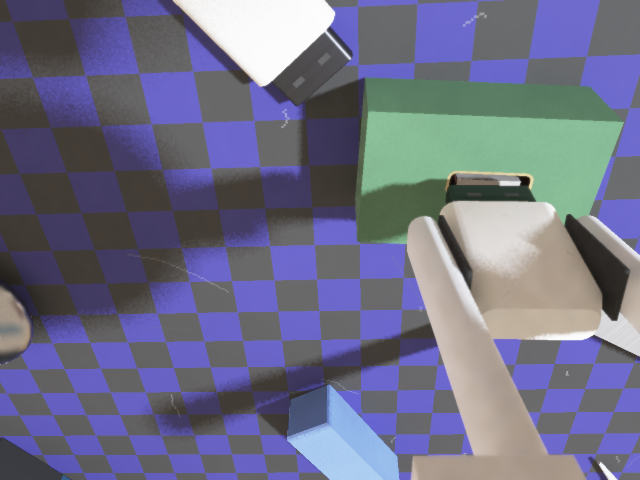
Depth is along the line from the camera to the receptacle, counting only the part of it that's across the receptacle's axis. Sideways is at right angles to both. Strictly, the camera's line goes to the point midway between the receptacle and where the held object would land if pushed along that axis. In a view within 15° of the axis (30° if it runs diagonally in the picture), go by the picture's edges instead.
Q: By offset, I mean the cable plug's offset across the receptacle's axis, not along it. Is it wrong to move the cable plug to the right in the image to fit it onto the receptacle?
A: No

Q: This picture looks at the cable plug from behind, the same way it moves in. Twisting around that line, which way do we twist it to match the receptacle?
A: Clockwise.

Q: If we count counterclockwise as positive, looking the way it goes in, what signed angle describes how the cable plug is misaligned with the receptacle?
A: 2°

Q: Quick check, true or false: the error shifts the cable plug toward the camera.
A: True

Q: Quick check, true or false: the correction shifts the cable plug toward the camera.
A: False
